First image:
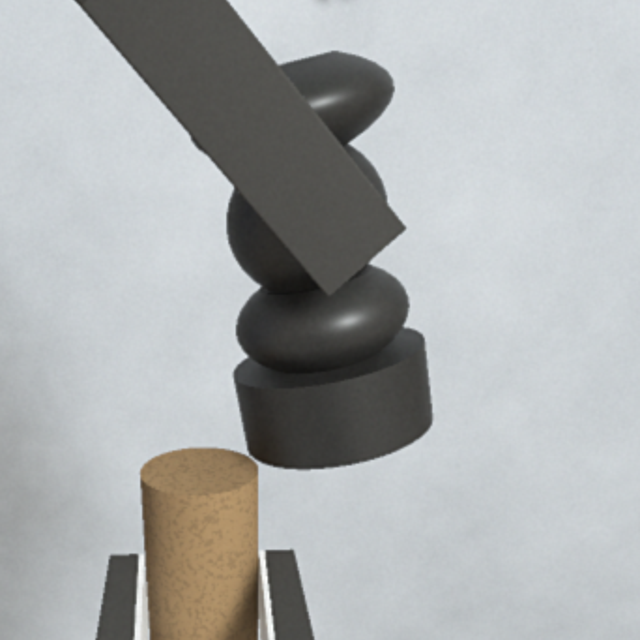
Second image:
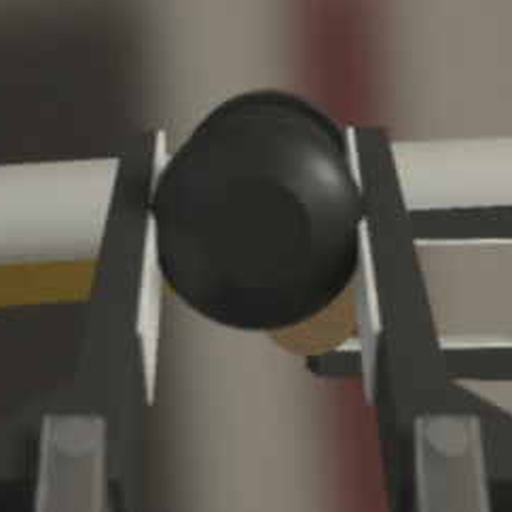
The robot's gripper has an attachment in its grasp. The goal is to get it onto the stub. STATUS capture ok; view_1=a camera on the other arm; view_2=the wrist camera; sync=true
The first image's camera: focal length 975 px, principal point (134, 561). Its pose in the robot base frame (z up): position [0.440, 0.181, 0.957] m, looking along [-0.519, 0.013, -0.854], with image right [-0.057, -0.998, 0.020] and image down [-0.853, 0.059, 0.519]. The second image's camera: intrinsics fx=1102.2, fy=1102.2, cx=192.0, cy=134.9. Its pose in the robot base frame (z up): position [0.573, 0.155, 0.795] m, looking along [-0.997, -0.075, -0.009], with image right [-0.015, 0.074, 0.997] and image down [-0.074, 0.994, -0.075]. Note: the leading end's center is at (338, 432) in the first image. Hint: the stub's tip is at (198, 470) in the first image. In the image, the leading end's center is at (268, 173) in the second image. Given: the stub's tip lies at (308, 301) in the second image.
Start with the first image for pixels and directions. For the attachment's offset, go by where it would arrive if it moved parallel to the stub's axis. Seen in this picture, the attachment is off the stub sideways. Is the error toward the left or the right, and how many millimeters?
Toward the right, 22.9 mm
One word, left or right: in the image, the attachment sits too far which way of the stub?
right
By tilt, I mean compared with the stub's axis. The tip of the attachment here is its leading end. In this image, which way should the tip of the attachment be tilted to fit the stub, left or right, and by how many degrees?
Left, 10.2 degrees
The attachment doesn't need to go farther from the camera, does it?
No, it doesn't.
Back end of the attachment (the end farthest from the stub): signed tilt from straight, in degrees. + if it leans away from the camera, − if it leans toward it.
2.0°
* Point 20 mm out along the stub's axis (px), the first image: (195, 351)
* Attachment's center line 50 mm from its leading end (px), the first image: (290, 113)
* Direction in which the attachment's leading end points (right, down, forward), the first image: [0.23, 0.88, 0.42]
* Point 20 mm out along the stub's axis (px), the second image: (314, 311)
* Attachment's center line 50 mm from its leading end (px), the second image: (256, 223)
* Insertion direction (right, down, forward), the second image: [0.06, 0.07, 1.00]
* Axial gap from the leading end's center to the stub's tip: 0.0029 m
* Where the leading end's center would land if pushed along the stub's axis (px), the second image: (268, 173)
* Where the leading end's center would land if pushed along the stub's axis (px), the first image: (337, 448)
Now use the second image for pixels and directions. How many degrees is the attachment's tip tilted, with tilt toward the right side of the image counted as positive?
2.6°
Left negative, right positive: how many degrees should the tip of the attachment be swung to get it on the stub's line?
-2.6°
